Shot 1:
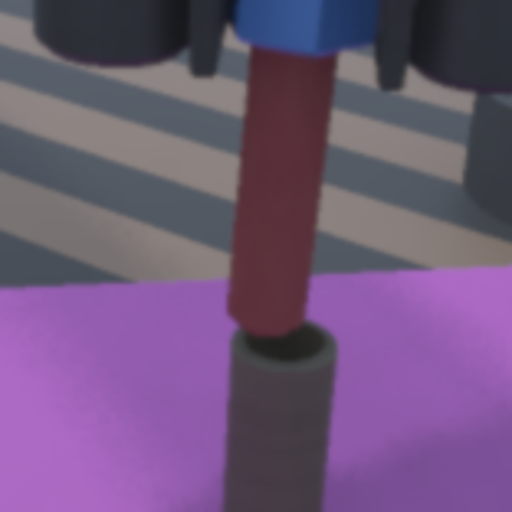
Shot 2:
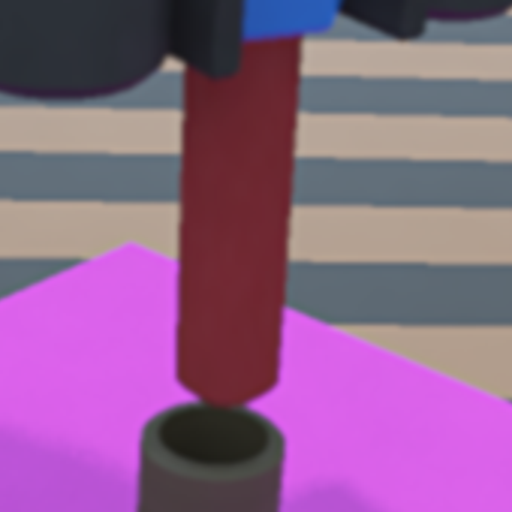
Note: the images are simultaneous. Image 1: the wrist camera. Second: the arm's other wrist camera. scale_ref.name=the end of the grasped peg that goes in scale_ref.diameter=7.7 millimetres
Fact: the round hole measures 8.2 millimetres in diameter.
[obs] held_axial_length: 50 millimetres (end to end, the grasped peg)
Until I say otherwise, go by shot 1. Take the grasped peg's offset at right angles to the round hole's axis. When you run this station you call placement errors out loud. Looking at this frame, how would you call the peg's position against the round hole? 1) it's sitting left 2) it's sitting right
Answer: 1
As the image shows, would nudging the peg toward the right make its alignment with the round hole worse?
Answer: No
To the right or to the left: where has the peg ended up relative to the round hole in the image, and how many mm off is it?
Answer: To the left, 2 mm
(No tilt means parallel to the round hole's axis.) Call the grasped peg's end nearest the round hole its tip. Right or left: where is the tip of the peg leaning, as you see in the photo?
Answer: left
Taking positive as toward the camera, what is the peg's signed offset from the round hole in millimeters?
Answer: +1 mm
